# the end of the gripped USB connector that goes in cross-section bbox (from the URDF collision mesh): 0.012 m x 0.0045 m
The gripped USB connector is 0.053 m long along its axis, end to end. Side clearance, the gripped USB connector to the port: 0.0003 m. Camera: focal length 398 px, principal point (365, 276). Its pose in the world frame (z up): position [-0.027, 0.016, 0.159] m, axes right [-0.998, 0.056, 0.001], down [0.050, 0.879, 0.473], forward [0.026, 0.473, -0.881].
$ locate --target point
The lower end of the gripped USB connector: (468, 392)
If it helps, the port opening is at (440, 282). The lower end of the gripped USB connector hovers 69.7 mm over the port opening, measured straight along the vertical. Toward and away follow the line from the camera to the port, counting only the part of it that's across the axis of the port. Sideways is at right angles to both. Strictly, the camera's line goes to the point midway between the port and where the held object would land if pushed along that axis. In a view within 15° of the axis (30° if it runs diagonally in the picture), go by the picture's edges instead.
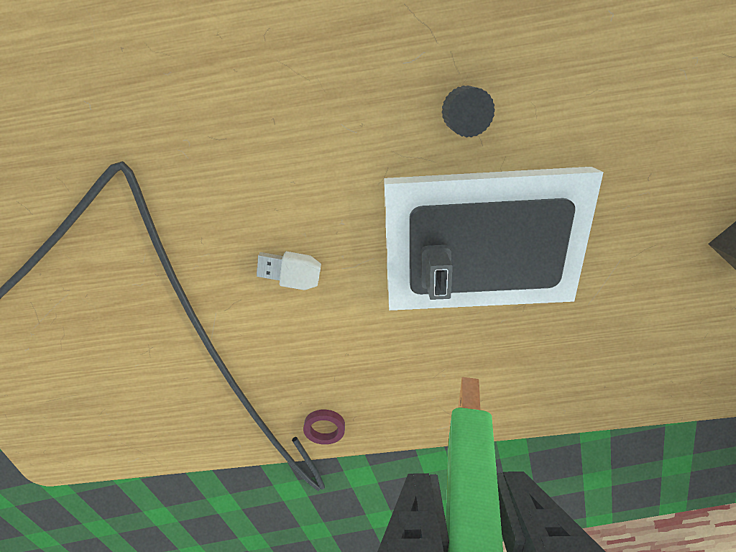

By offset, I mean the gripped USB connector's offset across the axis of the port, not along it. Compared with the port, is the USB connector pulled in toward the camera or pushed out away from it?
Pulled in

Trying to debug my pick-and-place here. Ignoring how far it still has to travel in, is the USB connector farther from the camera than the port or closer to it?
Closer

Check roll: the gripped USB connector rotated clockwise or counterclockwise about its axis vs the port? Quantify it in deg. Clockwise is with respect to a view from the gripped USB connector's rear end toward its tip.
2 degrees clockwise

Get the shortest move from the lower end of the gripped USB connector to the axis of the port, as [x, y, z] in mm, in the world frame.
[-4.2, 4.1, 0.0]

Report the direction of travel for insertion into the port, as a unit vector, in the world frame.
[0.00, 0.00, -1.00]

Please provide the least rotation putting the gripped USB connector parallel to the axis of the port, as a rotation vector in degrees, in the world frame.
[3, -11, 0]

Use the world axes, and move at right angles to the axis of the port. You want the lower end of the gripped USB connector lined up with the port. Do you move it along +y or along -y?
+y

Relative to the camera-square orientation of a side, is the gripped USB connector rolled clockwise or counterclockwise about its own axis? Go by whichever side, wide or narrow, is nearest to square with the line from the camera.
Clockwise
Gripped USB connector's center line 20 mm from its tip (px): (469, 457)
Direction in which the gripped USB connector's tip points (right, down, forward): [0.19, -0.52, 0.83]
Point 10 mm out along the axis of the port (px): (444, 294)
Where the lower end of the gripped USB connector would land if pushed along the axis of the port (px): (431, 274)
